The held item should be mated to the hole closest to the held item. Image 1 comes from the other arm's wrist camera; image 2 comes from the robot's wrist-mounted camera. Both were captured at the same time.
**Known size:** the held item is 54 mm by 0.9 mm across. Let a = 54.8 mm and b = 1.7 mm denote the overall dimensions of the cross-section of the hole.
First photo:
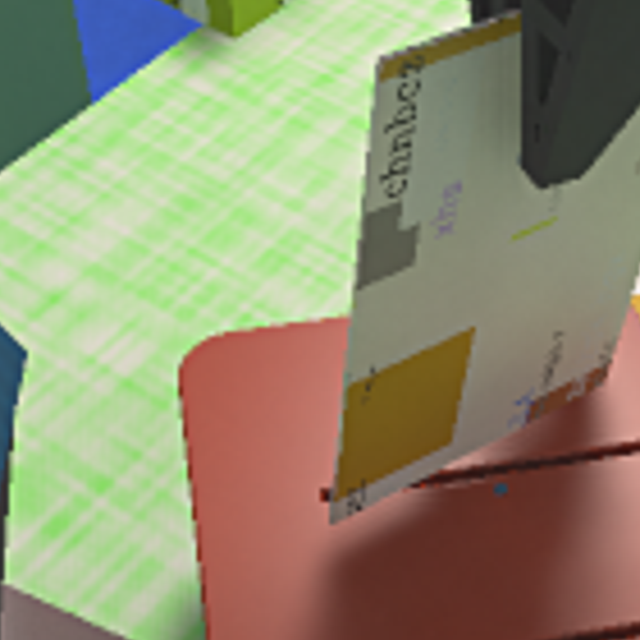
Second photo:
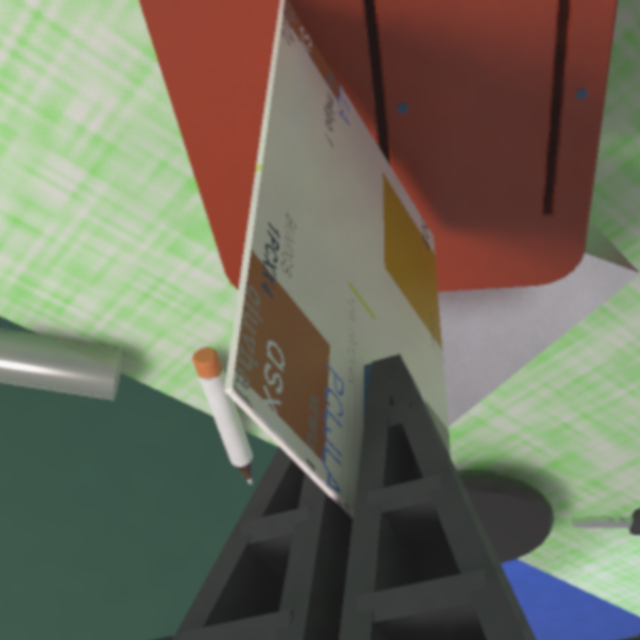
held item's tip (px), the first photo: (473,450)
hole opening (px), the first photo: (494,469)
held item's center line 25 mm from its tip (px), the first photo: (496,345)
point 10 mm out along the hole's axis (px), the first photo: (498,429)
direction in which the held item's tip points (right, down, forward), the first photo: [-0.09, 0.68, 0.73]
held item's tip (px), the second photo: (365,130)
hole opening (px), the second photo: (380,109)
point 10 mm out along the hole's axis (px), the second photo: (379,144)
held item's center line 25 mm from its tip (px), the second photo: (365,213)
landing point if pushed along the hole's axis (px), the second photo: (365,123)
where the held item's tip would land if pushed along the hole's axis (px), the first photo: (472,457)
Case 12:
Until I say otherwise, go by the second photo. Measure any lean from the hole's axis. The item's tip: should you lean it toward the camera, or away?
toward
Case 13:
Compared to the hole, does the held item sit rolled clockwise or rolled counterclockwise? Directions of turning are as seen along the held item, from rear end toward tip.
counterclockwise
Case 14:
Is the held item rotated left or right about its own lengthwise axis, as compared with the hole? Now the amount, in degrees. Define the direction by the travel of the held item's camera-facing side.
24° left
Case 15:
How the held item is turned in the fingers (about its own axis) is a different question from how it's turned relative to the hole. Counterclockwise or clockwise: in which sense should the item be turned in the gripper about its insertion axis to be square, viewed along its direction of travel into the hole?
Clockwise
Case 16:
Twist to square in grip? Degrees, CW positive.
+7°
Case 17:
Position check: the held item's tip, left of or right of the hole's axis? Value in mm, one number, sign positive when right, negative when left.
-2.5
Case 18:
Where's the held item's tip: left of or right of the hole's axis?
left
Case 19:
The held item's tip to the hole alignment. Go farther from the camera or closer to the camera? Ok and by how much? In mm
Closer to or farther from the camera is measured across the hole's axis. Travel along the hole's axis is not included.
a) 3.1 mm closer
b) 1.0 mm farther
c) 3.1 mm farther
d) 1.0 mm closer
a
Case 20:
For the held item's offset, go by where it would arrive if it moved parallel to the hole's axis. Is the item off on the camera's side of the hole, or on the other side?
the other side
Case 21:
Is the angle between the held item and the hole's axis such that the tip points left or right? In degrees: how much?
1° left
